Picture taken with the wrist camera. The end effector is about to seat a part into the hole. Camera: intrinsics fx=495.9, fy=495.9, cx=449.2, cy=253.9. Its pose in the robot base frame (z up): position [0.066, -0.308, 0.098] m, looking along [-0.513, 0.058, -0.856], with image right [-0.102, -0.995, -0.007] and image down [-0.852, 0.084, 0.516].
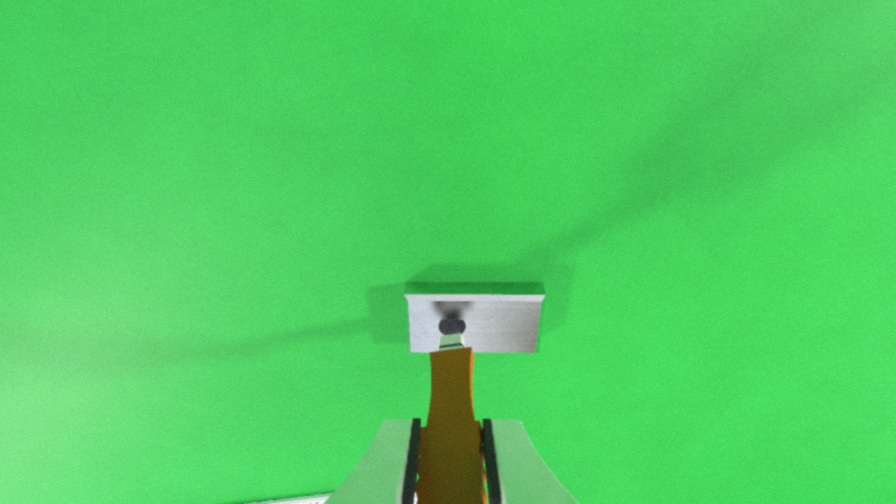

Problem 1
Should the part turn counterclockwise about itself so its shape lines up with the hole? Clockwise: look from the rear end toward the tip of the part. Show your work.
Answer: Across its tip, its midline runs from [441, 340] to [462, 337]
Matched to the hole, that would run from [441, 338] to [462, 338]
So it's rolled about 11° counterclockwise
Answer: no
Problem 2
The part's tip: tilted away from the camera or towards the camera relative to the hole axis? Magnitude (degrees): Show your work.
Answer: If it were straight, the part would be seen about 41° from end-on
It's seen about 46° from end-on
Its rear end leans 46 - 41 = 5° away from the camera, so its tip points towards the camera
Answer: towards, 5°
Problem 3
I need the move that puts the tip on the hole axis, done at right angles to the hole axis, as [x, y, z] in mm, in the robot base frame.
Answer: [0.0, 0.0, 0.0]
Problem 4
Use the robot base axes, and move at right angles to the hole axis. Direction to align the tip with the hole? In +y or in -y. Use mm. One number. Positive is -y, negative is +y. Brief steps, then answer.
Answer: Move right ≈ 0.0 mm, along [-0.10, -0.99, 0.00]
Move away from the camera ≈ 0.0 mm, along [-0.99, 0.10, 0.00]
y: 0.0 × -0.99 + 0.0 × 0.1 = 0.0 mm
Answer: 0.0
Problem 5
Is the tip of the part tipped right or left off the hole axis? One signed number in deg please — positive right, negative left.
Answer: 0
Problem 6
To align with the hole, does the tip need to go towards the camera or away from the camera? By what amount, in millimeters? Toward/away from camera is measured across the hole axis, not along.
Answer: 0.0 mm
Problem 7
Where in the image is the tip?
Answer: [452, 338]
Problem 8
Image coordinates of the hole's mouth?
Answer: [452, 326]
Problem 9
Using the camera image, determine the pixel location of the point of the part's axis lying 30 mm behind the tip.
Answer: [451, 460]
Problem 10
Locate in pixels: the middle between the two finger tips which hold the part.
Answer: [451, 427]
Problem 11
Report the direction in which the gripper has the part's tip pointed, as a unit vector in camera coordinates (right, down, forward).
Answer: [0.01, -0.59, 0.80]
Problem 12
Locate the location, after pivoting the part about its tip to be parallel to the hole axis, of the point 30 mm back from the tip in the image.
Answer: [451, 450]
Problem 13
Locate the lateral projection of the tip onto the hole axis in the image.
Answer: [452, 338]
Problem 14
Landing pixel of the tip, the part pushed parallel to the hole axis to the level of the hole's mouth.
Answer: [452, 326]
